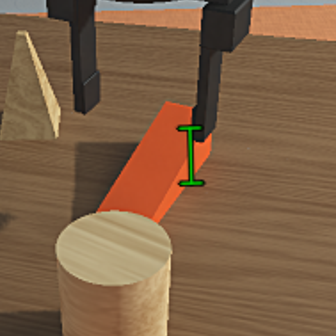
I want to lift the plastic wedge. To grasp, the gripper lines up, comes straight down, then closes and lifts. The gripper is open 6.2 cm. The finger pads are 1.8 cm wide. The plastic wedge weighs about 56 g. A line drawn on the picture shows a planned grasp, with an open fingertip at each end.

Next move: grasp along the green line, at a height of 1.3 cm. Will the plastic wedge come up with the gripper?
No.
